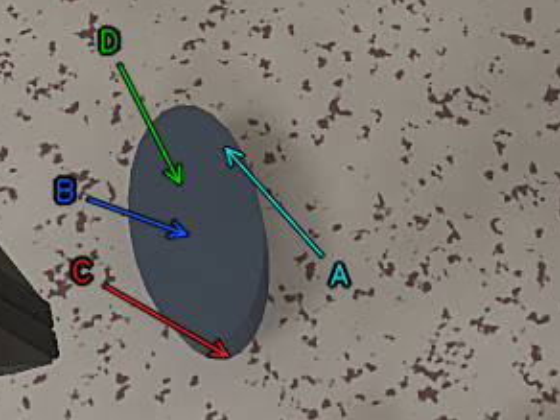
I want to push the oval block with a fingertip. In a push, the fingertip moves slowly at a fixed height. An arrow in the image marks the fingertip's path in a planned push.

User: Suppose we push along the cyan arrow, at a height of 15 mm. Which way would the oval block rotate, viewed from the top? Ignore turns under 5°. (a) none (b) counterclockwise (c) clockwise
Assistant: b
